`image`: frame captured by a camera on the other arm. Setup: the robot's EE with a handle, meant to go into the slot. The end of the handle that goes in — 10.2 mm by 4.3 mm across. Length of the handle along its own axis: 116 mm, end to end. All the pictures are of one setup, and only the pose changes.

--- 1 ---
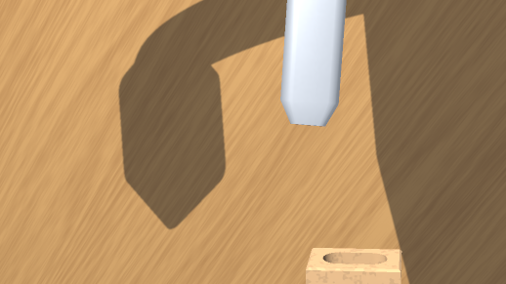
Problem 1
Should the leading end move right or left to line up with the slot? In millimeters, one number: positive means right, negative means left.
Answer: +8.3
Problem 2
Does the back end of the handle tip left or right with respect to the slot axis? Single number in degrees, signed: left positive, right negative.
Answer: -4.7
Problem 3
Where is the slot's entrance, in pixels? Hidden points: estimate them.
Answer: (355, 258)

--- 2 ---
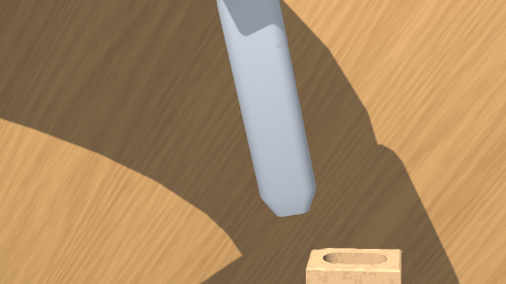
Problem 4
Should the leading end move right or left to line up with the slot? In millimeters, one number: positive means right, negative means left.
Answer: +11.3
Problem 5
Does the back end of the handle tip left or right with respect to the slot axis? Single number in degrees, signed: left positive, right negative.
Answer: +9.7
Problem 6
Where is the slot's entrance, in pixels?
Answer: (355, 258)

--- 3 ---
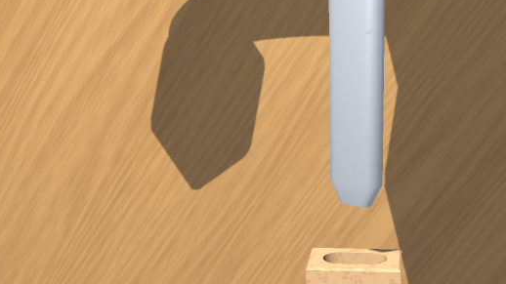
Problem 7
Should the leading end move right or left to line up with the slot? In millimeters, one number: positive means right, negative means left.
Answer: -0.2
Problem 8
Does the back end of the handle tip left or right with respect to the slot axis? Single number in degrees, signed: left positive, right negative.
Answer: 0.0
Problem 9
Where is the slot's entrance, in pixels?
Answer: (355, 258)
